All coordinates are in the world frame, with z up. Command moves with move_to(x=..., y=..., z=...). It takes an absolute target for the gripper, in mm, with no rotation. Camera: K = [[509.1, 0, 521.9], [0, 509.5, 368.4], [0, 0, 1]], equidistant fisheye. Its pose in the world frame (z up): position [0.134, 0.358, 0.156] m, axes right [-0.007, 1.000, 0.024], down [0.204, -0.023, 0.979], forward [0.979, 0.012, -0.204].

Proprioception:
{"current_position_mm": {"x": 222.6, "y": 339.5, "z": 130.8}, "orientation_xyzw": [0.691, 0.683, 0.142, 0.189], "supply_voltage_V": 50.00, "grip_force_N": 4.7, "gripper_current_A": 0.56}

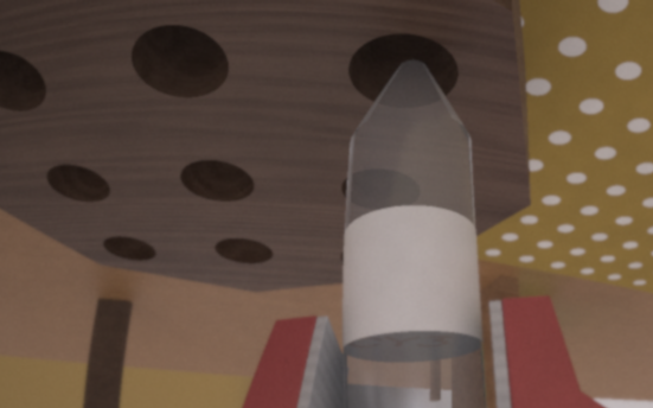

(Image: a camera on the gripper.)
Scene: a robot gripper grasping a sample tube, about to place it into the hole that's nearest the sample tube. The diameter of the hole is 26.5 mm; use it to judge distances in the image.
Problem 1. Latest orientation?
[0.691, 0.683, 0.142, 0.189]
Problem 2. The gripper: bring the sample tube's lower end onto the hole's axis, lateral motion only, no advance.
move_to(x=224.1, y=336.9, z=130.8)
